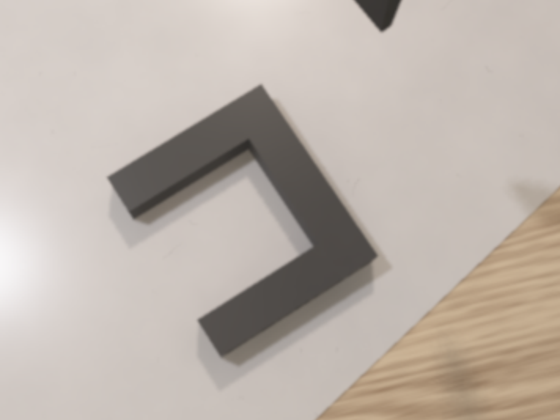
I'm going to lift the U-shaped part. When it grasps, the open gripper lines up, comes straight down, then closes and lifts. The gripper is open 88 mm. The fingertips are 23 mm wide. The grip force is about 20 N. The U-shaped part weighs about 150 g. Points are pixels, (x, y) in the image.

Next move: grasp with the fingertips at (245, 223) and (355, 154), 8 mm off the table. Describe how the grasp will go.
It's held firmly, and lifts cleanly.
